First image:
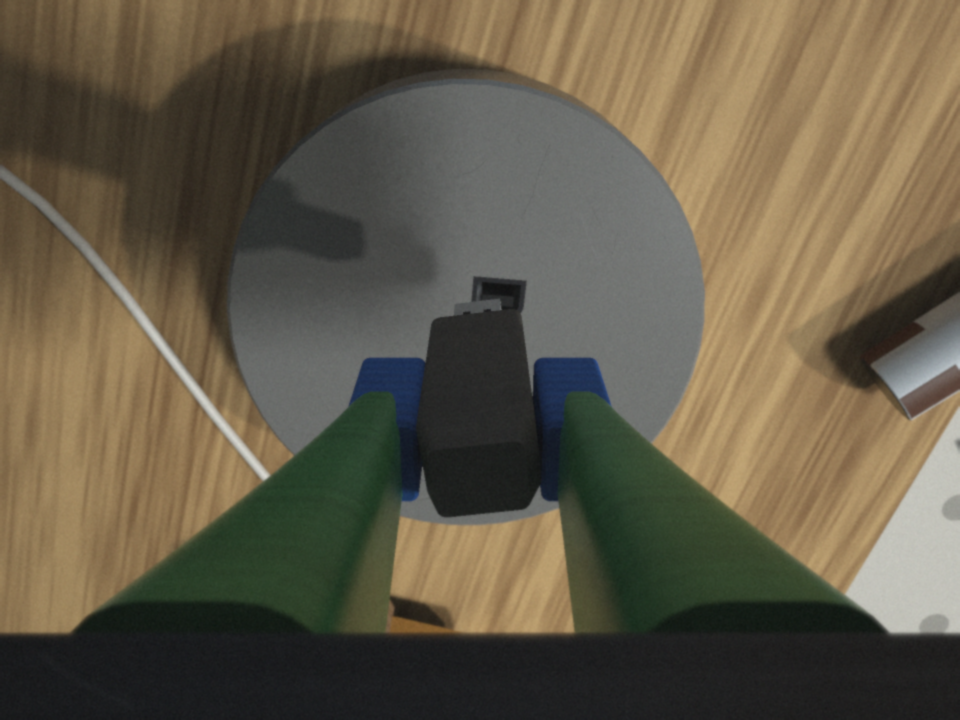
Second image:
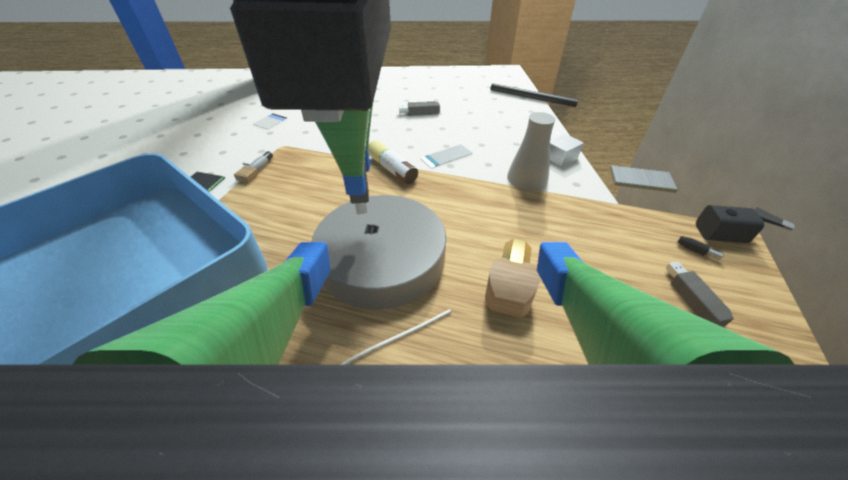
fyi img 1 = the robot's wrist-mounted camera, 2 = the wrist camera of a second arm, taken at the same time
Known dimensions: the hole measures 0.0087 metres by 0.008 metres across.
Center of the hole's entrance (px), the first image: [497, 301]
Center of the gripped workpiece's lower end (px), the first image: [479, 320]
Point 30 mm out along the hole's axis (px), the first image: [501, 362]
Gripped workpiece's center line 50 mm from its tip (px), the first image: [479, 470]
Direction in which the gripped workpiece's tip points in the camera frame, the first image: [0.00, -0.41, 0.91]
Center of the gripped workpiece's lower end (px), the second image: [362, 210]
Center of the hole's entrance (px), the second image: [372, 229]
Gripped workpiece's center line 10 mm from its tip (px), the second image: [360, 199]
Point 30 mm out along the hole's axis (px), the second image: [367, 197]
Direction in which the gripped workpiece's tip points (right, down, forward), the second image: [-0.02, 0.71, 0.71]
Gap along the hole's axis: 21 mm
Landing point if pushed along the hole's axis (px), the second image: [365, 232]
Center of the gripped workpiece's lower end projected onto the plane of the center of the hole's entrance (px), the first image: [479, 281]
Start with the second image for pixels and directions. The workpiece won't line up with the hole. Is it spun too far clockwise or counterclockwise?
It's spun 12° too far counterclockwise.
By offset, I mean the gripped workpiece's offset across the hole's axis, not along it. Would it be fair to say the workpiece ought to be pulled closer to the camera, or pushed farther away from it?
pushed
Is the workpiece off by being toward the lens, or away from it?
Toward the lens, 3 mm.
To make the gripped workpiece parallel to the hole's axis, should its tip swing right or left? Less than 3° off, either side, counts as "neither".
neither
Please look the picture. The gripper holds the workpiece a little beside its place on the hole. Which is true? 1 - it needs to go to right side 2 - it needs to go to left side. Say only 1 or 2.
1
